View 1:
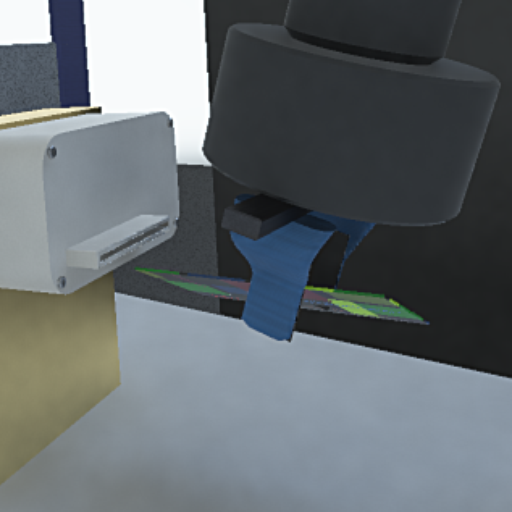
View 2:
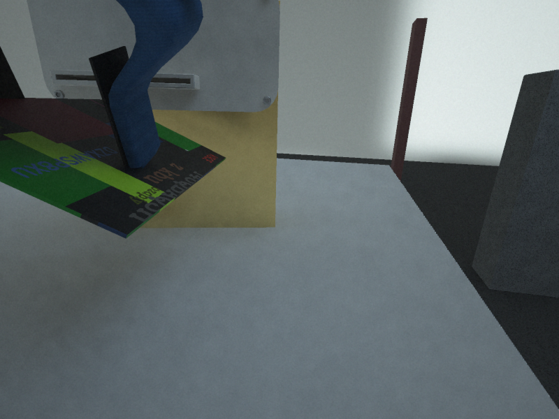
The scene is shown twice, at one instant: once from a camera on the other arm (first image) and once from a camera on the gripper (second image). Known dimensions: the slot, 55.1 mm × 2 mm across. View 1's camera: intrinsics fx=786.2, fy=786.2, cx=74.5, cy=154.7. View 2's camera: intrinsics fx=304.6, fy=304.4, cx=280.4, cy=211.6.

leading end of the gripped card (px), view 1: (171, 282)
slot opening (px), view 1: (137, 240)
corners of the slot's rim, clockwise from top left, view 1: (100, 255), (167, 221), (168, 226), (101, 261)
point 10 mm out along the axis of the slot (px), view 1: (162, 241)
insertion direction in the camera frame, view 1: [-0.86, 0.00, 0.51]
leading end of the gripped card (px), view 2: (169, 130)
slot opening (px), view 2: (123, 79)
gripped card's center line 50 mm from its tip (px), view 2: (102, 144)
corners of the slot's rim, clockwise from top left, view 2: (56, 74), (188, 78), (189, 83), (57, 79)
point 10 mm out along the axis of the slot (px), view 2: (113, 77)
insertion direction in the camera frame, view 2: [-0.07, -0.34, 0.94]
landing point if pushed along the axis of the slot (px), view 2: (172, 129)
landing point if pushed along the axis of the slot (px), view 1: (161, 281)

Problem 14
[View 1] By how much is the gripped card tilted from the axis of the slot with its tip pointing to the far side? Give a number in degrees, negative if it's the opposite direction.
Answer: 6

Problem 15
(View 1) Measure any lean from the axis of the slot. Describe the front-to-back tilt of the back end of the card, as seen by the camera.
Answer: Leaning toward the camera

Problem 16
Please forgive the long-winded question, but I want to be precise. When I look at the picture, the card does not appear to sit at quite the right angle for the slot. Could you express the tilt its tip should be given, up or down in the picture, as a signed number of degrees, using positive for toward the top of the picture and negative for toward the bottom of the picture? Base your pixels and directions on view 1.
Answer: -2°

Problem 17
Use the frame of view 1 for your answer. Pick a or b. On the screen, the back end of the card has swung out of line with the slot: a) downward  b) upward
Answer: a

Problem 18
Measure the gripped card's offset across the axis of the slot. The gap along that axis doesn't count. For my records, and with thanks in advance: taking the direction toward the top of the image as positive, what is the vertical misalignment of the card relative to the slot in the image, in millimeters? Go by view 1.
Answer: -14.5 mm

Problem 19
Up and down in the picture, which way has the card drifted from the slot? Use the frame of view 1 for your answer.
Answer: Down

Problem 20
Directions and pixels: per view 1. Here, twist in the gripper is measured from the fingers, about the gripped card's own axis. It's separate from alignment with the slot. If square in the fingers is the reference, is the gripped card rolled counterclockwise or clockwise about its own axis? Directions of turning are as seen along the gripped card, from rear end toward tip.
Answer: clockwise

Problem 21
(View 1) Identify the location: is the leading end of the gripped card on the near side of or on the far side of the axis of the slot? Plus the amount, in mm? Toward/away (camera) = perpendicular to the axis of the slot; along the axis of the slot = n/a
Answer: far side, 23.1 mm

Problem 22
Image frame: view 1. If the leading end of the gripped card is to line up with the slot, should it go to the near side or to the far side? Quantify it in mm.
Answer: near side, 23.1 mm

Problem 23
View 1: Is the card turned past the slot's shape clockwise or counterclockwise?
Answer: clockwise

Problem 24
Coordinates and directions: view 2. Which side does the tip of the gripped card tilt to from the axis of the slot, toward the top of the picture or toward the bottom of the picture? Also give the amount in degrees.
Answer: down, 1°

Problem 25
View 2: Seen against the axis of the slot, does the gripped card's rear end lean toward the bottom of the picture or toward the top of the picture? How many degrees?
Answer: up, 1°

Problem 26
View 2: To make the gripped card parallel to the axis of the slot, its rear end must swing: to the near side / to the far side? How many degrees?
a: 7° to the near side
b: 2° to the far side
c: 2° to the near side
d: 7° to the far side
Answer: a
